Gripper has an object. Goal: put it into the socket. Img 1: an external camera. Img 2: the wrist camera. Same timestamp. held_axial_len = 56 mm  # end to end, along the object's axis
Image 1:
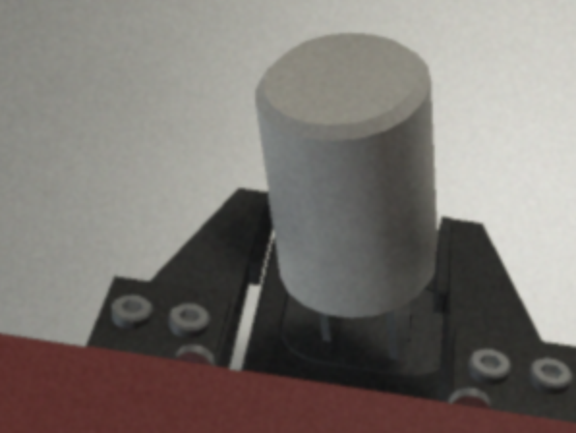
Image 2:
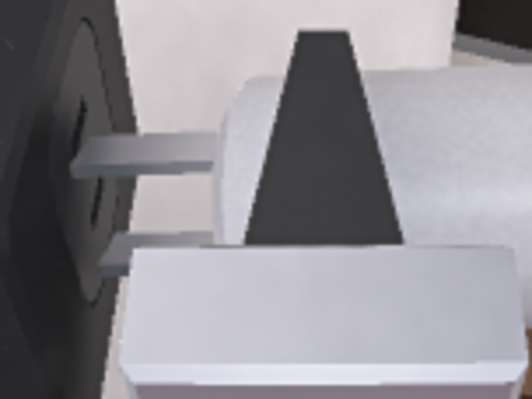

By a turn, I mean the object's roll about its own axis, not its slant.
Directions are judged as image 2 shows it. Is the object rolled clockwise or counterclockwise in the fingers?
clockwise
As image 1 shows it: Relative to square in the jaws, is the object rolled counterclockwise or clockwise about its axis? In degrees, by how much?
clockwise, 17°
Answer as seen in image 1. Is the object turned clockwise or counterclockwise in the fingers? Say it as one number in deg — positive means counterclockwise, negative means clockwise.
-17
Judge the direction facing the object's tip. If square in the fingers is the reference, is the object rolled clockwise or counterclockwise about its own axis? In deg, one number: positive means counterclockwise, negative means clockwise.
+17
